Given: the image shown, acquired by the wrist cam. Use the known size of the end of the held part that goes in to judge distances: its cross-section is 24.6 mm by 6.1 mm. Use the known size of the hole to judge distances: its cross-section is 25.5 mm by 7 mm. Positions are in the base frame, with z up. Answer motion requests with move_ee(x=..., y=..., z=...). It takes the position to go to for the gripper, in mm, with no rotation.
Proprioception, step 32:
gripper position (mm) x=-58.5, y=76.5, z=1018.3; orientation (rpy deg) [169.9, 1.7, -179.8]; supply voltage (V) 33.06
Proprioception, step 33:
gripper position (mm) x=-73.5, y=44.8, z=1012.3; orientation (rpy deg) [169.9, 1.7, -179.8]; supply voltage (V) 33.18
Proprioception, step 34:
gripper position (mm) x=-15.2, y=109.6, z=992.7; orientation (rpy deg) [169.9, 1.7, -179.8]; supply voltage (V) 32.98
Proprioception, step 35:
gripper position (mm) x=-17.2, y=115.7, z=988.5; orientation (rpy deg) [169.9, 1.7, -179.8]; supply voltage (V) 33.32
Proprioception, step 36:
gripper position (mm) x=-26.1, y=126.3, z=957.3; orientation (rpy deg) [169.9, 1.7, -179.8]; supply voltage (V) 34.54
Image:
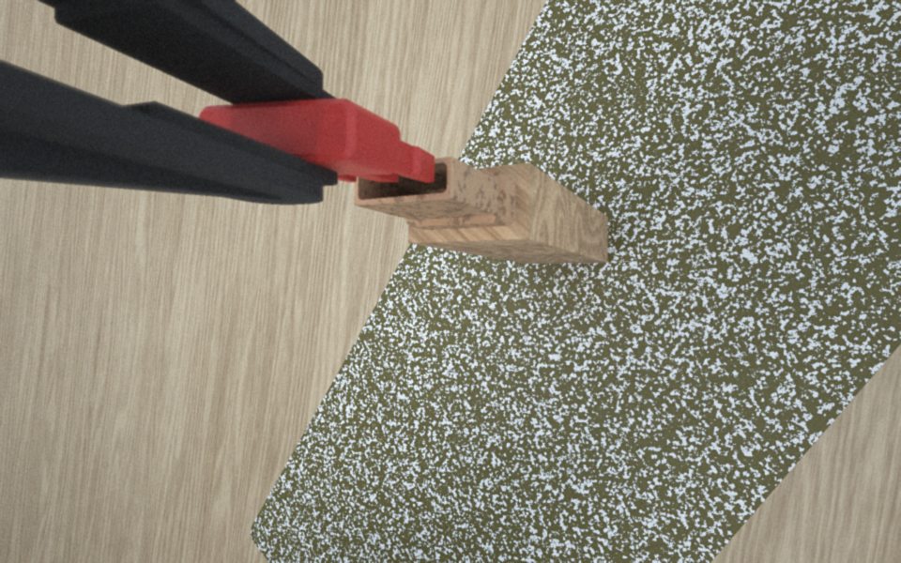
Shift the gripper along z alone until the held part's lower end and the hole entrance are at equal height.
move_ee(x=-26.1, y=126.3, z=952.9)
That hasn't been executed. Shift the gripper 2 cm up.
move_ee(x=-26.1, y=126.3, z=977.3)
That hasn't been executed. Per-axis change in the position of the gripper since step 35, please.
x=-8.9, y=10.6, z=-31.2
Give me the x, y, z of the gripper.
x=-26.1, y=126.3, z=957.3
